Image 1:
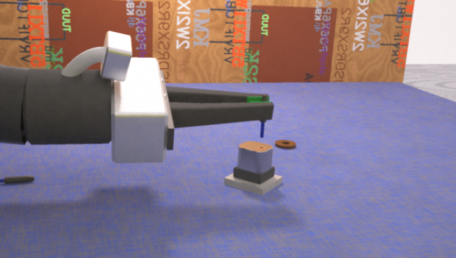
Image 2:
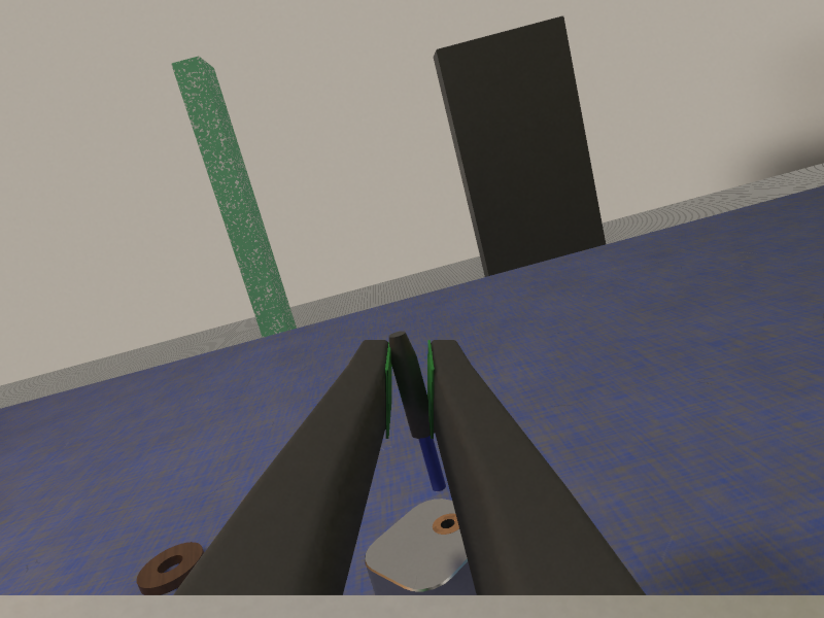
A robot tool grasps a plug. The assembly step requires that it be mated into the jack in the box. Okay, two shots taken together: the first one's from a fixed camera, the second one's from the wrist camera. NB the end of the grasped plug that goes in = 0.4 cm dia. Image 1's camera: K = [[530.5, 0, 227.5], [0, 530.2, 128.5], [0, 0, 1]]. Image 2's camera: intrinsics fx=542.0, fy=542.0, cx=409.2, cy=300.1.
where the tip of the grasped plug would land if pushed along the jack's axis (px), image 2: [449, 524]
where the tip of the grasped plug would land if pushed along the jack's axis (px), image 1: [261, 147]
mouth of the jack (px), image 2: [447, 523]
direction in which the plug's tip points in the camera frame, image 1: [-0.05, 0.96, 0.28]
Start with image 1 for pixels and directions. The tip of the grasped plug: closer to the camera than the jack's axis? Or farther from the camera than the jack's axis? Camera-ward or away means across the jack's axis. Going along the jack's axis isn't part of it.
closer
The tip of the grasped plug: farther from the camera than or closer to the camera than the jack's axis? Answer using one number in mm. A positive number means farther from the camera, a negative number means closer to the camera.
-0.6
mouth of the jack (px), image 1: [261, 147]
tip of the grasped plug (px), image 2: [439, 489]
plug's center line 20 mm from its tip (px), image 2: [422, 425]
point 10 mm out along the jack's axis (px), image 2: [439, 493]
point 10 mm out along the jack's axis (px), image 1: [262, 138]
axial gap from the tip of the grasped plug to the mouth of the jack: 11.6 mm
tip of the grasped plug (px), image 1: [261, 137]
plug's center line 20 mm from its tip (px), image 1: [263, 119]
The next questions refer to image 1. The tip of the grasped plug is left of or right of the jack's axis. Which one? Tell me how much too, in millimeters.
0.4 mm left
